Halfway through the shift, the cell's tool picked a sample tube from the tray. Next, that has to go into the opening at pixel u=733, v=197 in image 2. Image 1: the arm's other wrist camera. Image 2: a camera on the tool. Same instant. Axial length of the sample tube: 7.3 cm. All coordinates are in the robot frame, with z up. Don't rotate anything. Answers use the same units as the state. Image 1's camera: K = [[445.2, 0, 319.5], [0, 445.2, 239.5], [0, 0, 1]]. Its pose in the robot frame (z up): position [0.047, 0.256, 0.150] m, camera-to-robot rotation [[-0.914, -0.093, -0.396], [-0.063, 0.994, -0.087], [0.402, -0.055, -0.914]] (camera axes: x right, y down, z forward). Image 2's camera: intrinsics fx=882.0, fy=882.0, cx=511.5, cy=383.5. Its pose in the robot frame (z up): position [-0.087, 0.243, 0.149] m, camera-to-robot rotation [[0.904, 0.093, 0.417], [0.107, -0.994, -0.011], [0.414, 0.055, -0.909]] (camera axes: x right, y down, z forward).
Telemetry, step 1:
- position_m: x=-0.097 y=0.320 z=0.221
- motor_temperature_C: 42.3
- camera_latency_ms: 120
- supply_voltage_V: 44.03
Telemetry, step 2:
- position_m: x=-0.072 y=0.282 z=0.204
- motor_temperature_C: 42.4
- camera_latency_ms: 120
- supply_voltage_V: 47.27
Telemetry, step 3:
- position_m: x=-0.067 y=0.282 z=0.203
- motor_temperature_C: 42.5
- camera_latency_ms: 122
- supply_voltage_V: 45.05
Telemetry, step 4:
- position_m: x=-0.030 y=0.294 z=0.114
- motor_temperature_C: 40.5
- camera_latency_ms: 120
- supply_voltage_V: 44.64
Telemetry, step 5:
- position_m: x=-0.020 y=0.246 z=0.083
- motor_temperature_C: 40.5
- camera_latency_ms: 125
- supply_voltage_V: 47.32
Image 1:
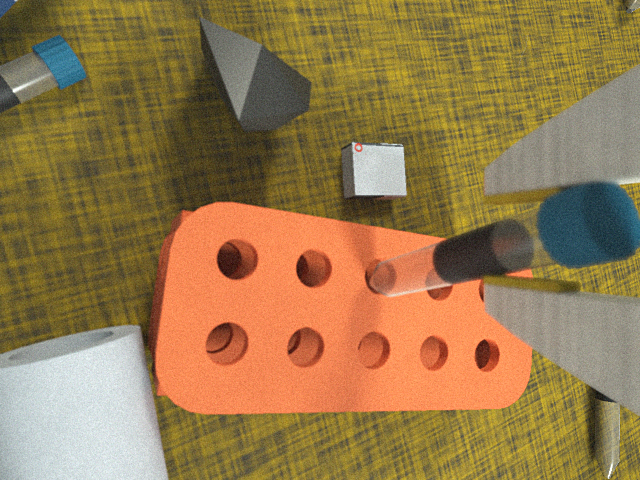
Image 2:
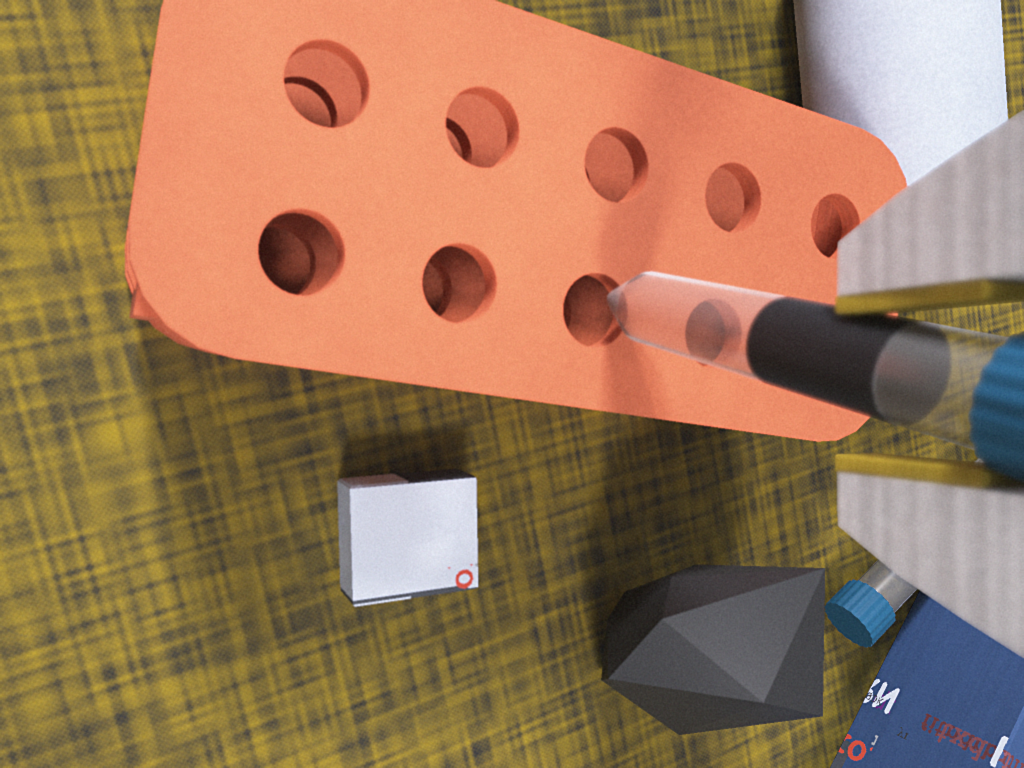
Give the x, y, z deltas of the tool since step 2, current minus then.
x=0.052 y=-0.036 z=-0.121
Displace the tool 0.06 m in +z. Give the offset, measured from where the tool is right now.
x=0.000 y=0.000 z=0.060
